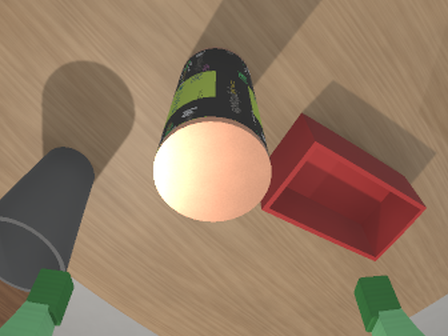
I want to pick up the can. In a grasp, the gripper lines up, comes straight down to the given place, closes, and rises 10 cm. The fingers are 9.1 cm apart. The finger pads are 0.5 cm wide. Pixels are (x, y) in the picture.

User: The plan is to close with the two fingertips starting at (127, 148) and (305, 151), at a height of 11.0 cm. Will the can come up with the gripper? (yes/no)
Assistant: yes
